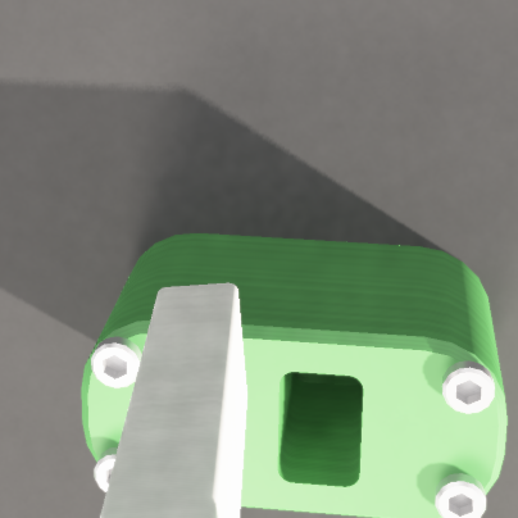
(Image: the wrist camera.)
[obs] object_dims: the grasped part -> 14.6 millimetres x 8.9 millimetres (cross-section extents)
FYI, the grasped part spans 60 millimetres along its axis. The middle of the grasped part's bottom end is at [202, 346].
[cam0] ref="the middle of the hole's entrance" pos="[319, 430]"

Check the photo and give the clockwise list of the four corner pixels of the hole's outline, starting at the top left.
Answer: [279, 370], [364, 376], [359, 488], [277, 481]

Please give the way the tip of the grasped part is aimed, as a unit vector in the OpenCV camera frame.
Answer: [0.00, -0.20, 0.98]

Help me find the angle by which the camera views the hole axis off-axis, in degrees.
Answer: 35 degrees

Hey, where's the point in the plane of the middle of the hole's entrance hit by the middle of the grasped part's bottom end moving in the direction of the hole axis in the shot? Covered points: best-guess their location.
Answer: [227, 268]

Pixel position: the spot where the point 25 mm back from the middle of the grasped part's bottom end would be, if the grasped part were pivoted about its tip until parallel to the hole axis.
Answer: [154, 499]

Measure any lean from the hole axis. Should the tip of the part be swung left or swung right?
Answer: It should be swung right.

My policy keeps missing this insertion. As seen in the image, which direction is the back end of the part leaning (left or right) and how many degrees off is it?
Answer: Right, 5 degrees

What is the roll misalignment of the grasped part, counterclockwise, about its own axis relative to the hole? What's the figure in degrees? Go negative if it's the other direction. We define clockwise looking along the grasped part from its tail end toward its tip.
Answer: +5

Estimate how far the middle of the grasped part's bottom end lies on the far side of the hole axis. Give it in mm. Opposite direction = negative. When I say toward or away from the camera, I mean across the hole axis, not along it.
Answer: -20.2

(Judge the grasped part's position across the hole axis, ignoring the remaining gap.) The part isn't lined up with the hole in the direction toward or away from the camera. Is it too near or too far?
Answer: Too near

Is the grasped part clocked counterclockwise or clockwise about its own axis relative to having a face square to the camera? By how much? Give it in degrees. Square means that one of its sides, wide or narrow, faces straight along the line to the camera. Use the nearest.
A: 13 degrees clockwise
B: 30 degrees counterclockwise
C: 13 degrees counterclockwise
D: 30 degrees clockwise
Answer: C

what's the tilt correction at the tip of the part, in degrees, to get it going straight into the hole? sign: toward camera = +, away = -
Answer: +3°
